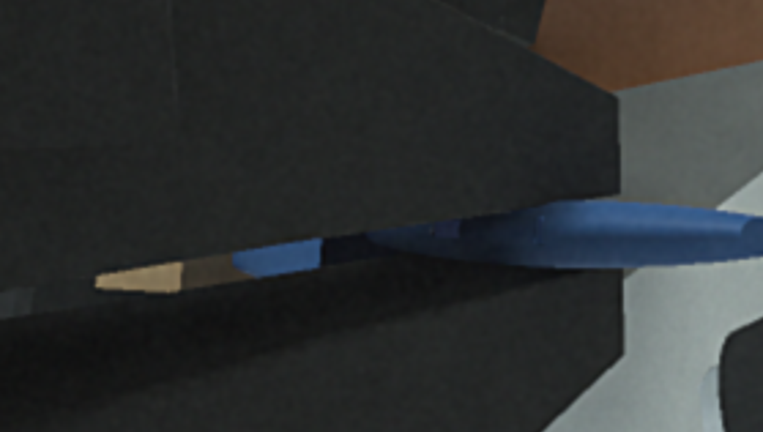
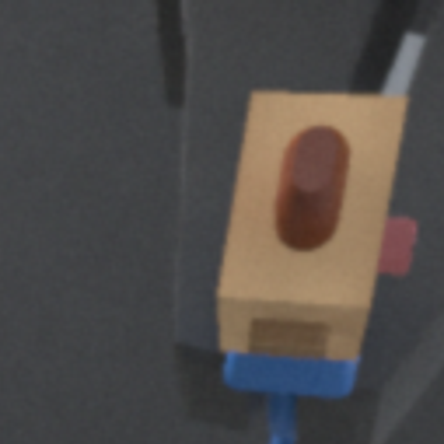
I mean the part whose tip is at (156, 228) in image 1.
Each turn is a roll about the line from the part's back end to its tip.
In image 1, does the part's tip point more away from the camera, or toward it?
away
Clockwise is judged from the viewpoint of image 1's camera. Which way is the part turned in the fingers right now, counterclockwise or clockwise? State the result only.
clockwise
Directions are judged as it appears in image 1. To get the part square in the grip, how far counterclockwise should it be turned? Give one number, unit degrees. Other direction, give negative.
10
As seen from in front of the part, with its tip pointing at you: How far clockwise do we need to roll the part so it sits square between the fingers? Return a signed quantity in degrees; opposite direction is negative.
10
